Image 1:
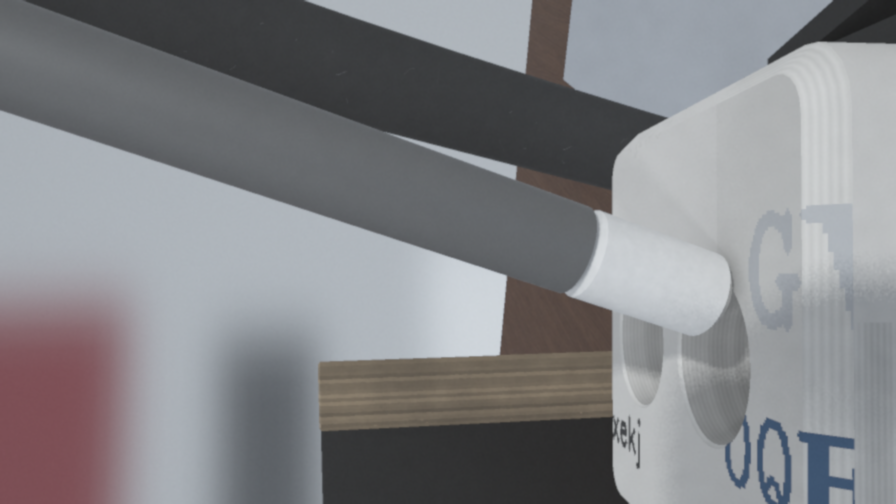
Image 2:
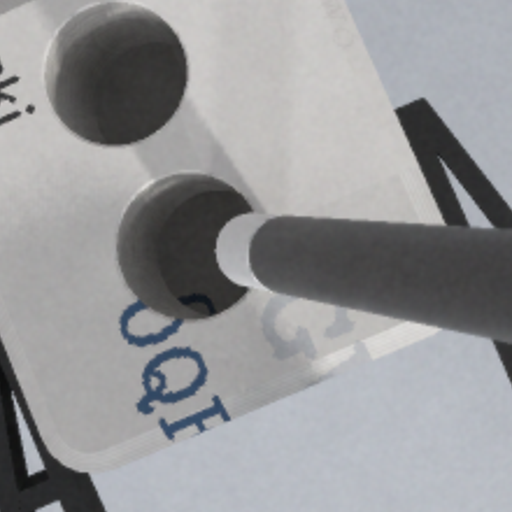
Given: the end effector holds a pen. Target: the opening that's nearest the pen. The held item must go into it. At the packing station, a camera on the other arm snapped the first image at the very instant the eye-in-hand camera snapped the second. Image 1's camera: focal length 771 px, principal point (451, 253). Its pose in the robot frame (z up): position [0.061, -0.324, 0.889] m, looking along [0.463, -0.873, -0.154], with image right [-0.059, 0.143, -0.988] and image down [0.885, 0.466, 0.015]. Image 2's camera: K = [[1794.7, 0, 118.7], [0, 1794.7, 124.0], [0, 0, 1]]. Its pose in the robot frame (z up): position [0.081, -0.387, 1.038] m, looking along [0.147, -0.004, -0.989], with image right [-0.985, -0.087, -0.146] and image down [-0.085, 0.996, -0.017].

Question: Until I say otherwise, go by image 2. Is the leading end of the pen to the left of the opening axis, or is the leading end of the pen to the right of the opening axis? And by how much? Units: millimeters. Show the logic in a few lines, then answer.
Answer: Leading end at (248, 249), opening at (188, 246)
Gap along the axis ≈ 1.0 mm
Pushed straight in, it lands at (249, 249)
Its miss has a component of 60.8 px to the right
Scale that way ≈ 9.8 px/mm
Offset = 60.8 / 9.8 = 6.2 mm
Final answer: 6.2 mm right
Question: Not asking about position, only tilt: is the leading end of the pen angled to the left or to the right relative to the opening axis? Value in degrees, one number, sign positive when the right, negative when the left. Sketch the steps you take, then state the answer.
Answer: Leading end at (248, 249)
50 mm back along its center line: (428, 274)
If it were straight, that would be at (189, 232)
The difference has a component of 237.0 px to the right
At about 13.67 px/mm, that's 237.0 / 13.67 = 17.3 mm
Its rear end leans asin(17.3 / 50) = 20° that way, so its leading end points to the left
Final answer: -20
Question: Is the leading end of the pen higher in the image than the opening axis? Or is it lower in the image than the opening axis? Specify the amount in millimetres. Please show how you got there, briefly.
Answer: Leading end at (248, 249), opening at (188, 246)
Gap along the axis ≈ 1.0 mm
Pushed straight in, it lands at (249, 249)
Its miss has a component of 4.0 px toward the bottom of the picture
Scale that way ≈ 9.86 px/mm
Offset = 4.0 / 9.86 = 0.4 mm
Final answer: 0.4 mm lower
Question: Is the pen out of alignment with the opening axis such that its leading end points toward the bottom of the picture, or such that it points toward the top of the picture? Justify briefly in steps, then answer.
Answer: Leading end at (248, 249)
50 mm back along its center line: (428, 274)
If it were straight, that would be at (189, 232)
The difference has a component of 42.2 px toward the bottom of the picture
At about 13.65 px/mm, that's 42.2 / 13.65 = 3.1 mm
Its rear end leans asin(3.1 / 50) = 4° that way, so its leading end points toward the top of the picture
Final answer: Up
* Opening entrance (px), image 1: (709, 358)
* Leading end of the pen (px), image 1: (711, 297)
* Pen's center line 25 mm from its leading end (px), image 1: (441, 204)
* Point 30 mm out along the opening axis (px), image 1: (370, 361)
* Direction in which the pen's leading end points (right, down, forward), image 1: [0.92, 0.30, 0.26]
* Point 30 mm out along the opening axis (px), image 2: (146, 236)
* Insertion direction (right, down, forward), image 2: [0.16, 0.09, 0.98]
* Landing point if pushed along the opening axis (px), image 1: (722, 297)
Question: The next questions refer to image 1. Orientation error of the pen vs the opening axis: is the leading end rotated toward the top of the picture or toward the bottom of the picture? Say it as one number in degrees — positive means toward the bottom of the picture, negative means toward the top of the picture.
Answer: 16
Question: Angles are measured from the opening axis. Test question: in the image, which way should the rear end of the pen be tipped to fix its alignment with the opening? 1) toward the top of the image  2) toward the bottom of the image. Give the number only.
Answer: 2
